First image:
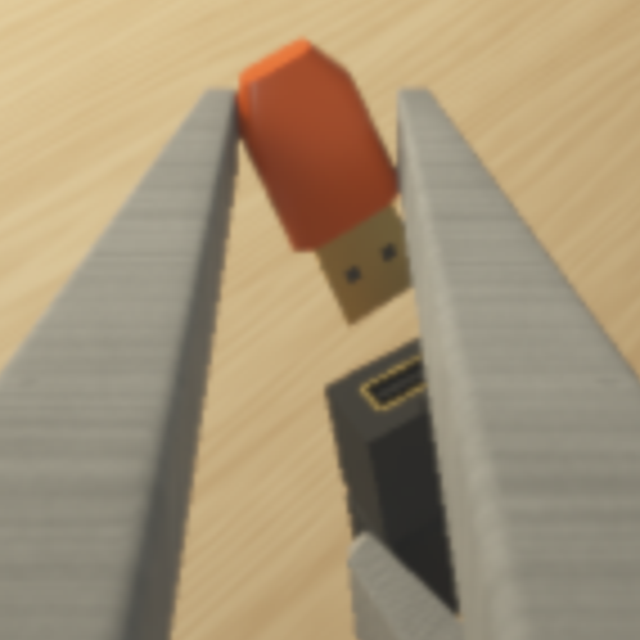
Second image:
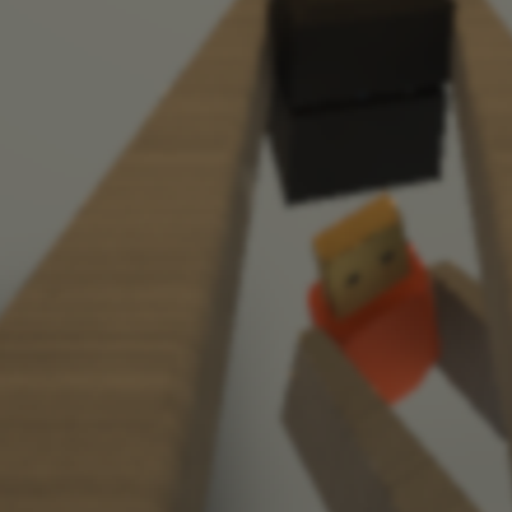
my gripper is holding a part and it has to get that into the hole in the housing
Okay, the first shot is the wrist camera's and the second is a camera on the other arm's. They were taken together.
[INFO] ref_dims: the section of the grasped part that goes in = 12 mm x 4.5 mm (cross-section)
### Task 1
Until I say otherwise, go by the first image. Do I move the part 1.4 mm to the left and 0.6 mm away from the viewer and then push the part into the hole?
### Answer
No. That move goes the wrong way. Swing the part's back end 14 degrees to the right, pivoting on its tip. Roll it 13 degrees anticlockwise, as seen from its back end. Shift the part 1.4 mm to the right and 0.6 mm away from the viewer. Then push it straight in.
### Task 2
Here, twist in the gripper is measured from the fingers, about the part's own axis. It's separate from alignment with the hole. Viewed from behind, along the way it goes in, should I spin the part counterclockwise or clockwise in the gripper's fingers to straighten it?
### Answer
clockwise
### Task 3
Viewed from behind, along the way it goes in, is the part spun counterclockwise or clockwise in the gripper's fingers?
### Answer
counterclockwise
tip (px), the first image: [385, 294]
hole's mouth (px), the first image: [412, 376]
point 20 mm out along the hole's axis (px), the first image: [383, 227]
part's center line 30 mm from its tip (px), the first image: [287, 87]
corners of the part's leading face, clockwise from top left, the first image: [341, 310], [420, 261], [429, 278], [349, 328]
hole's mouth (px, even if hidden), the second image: [351, 154]
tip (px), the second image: [356, 226]
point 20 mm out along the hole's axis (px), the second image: [341, 279]
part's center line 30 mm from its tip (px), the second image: [382, 367]
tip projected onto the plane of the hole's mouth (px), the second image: [362, 152]
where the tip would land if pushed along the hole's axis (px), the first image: [402, 382]
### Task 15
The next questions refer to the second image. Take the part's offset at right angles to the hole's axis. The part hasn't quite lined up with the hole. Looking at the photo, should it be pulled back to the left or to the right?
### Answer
It should be pulled back to the left.
